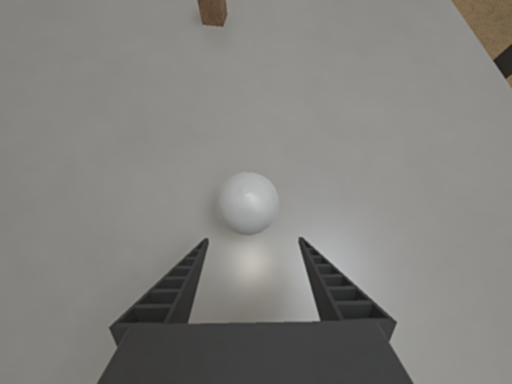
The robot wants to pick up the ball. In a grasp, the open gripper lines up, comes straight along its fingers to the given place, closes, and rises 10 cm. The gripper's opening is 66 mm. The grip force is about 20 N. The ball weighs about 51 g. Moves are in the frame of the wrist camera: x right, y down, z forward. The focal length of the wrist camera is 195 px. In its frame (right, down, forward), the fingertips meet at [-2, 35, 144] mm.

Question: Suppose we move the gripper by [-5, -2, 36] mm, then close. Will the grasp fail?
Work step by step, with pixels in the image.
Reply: Open fingertips: [212, 229] and [284, 228]
Their height above the table: 10 mm
Way in: clear.
The fingers overlap it by 14 mm from their tips.
They meet a corner or a slope.
That's too steep for friction to hold.
Answer: Yes

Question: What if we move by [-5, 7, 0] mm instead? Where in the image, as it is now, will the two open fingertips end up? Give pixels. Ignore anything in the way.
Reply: [201, 249] and [291, 248]

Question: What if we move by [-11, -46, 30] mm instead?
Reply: [204, 180] and [278, 180]

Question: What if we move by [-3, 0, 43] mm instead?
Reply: [217, 229] and [285, 228]

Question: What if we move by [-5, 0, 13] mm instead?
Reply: [206, 236] and [289, 235]

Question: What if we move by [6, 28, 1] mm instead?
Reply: [216, 277] and [305, 276]
